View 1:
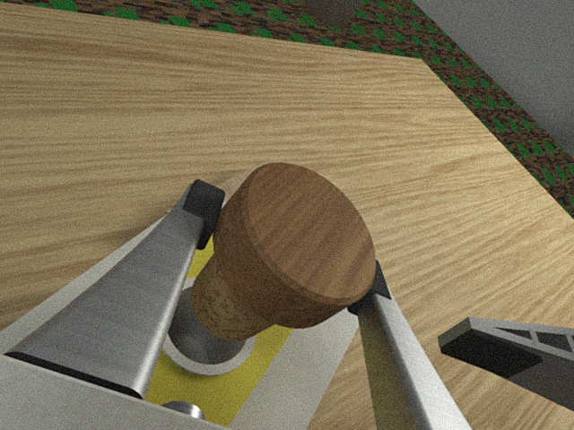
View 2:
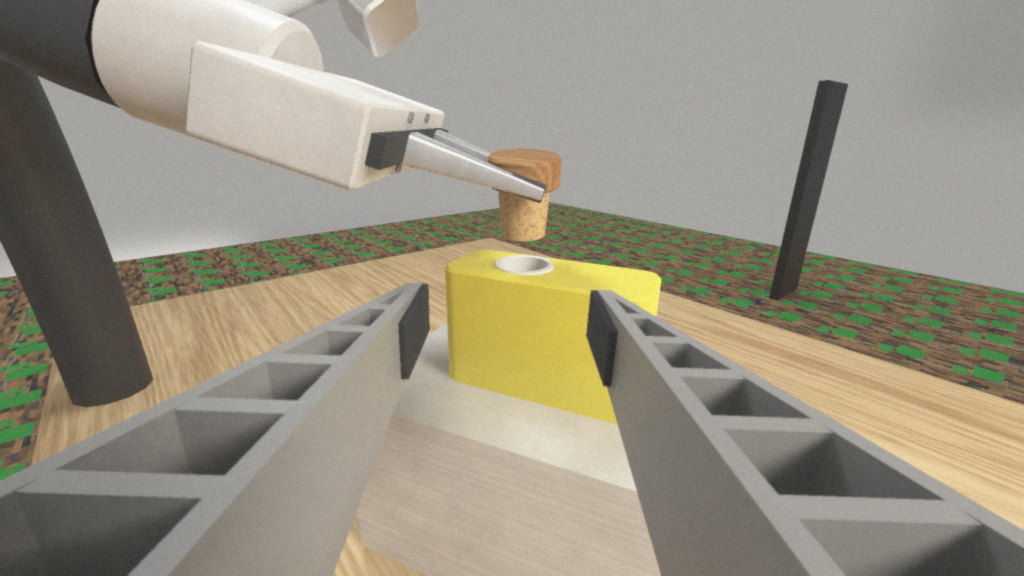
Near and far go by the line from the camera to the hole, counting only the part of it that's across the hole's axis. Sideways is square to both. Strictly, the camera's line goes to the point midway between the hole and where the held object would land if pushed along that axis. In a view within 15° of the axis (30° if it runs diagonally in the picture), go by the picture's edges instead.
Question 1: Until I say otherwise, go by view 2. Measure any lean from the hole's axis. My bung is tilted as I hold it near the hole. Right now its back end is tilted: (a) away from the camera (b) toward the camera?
b
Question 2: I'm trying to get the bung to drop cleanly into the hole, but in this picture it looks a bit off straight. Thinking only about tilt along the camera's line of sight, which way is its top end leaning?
Toward the camera
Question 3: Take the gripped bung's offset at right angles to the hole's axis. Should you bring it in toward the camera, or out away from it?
Out away from it
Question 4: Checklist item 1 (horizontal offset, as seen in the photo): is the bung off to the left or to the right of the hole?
Left
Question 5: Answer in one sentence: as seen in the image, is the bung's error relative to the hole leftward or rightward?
Its error is leftward.
